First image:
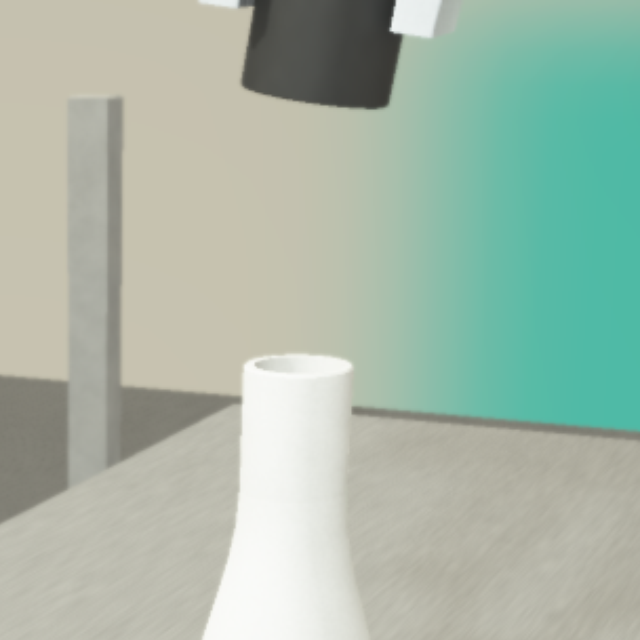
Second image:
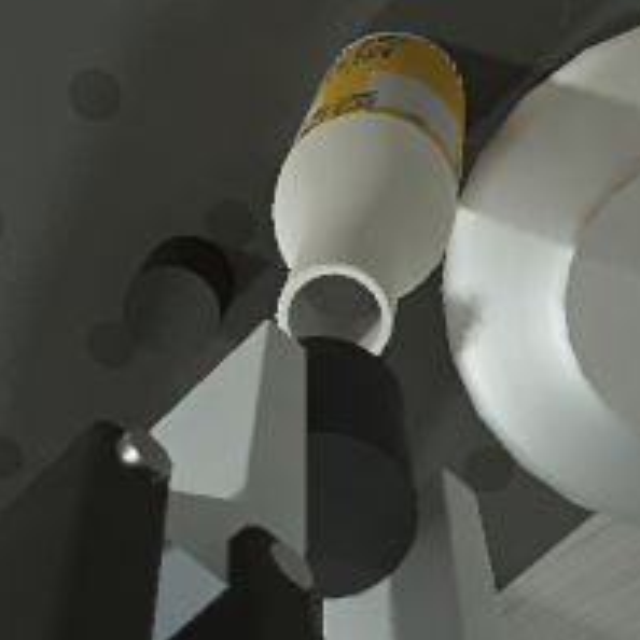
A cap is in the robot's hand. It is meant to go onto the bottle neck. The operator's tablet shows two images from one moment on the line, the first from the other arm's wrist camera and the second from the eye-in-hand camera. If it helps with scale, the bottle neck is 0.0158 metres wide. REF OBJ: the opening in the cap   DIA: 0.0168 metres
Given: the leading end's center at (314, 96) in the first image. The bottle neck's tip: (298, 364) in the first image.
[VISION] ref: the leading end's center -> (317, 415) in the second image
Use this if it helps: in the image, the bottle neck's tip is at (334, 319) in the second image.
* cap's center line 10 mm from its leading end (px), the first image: (328, 19)
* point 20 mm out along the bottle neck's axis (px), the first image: (305, 222)
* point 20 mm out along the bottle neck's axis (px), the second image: (320, 372)
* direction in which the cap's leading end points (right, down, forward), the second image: [0.03, -0.48, 0.88]
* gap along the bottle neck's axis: 37 mm
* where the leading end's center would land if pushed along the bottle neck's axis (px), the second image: (344, 311)
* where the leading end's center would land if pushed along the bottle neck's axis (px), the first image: (301, 362)
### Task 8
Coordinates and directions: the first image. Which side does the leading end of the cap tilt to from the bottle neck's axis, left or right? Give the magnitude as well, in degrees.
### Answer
left, 8.5°
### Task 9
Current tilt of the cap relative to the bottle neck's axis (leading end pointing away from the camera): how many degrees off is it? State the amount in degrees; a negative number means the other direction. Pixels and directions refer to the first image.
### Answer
2.3
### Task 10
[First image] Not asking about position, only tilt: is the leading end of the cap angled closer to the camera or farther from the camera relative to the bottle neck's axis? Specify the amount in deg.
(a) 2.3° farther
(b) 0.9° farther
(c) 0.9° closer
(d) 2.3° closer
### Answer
a
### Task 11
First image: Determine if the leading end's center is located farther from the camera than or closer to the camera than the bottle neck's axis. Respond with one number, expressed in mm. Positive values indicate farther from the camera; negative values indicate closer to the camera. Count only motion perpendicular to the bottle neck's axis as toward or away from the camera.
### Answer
2
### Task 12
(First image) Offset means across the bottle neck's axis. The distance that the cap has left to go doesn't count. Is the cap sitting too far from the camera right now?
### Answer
Yes
